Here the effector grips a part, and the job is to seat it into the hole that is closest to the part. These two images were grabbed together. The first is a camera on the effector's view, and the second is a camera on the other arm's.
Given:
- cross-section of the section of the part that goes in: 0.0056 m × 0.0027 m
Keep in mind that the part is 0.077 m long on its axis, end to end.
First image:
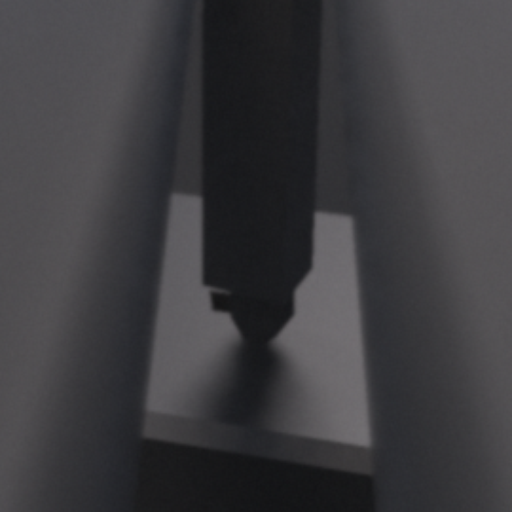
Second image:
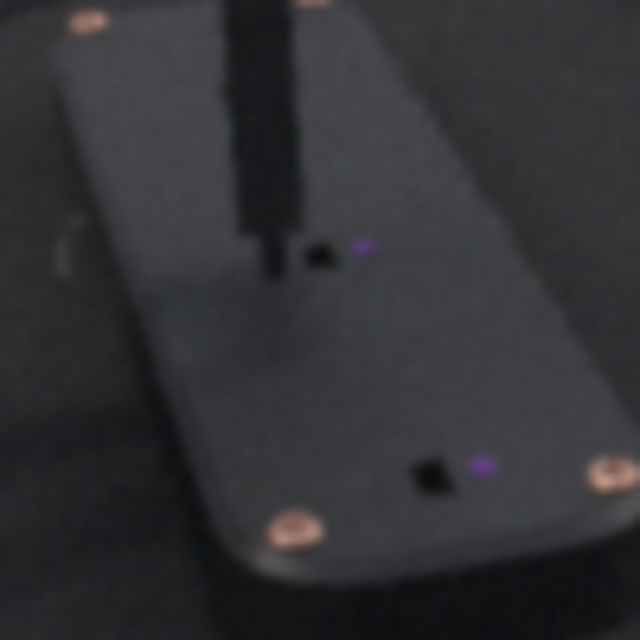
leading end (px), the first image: (257, 337)
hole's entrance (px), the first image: (239, 304)
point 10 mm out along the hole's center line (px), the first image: (240, 205)
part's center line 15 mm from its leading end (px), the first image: (259, 180)
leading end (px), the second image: (274, 274)
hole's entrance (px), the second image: (319, 256)
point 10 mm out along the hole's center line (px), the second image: (314, 164)
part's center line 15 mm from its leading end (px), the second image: (264, 132)
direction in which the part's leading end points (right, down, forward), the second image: [0.02, 0.89, 0.45]
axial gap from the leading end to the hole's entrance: 0.4 mm
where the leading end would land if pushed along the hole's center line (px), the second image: (274, 277)
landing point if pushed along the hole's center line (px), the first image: (256, 340)
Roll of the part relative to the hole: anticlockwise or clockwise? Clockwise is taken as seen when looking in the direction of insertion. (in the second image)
clockwise
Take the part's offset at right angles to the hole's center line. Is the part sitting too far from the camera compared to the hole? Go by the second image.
No
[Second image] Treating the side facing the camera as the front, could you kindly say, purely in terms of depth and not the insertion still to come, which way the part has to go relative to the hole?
Toward the back
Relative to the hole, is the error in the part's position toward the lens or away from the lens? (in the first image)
Toward the lens
